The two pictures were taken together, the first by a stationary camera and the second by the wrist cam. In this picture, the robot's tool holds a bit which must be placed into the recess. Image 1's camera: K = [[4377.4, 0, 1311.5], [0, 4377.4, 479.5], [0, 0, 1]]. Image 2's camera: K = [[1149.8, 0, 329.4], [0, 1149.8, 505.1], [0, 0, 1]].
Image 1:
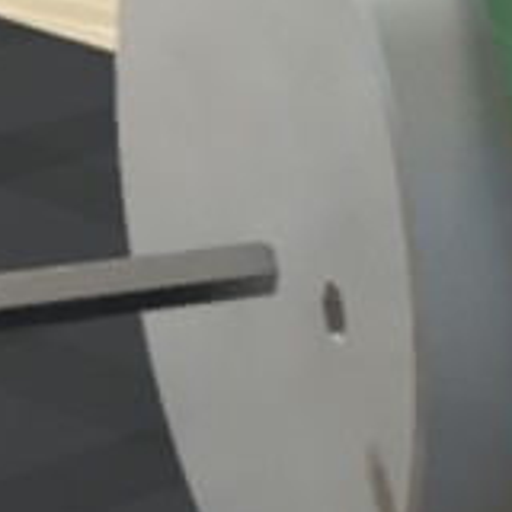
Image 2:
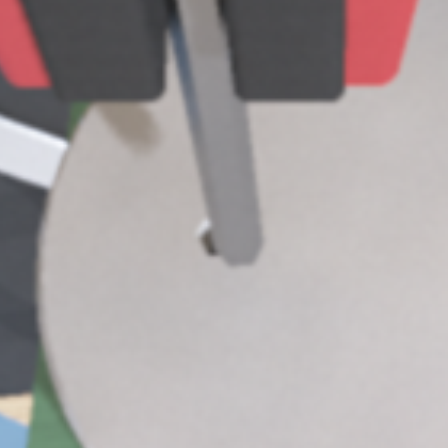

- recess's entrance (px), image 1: (334, 312)
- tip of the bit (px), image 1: (270, 267)
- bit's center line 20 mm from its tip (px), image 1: (15, 300)
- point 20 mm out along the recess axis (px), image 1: (82, 345)
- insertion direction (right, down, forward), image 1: [0.85, -0.15, 0.51]
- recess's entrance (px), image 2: (223, 234)
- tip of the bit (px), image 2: (239, 247)
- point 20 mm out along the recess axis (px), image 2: (200, 109)
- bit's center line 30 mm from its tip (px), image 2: (203, 27)
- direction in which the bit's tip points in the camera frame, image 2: [0.00, 0.27, 0.96]
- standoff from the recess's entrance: 4.3 mm
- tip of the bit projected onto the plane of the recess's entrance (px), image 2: (242, 269)
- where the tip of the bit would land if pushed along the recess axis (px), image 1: (323, 260)

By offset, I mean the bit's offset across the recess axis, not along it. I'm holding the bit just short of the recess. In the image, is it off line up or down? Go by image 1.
up

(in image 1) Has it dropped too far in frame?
No

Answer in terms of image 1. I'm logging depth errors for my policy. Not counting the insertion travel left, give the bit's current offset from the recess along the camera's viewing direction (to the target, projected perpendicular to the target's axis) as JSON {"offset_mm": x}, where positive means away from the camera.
{"offset_mm": 0.7}

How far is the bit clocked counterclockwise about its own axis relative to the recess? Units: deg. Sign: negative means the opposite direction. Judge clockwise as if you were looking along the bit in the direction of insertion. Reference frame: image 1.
+10

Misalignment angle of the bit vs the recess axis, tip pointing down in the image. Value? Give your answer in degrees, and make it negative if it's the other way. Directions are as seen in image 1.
0

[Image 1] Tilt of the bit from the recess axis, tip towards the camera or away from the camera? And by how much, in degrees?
0 deg
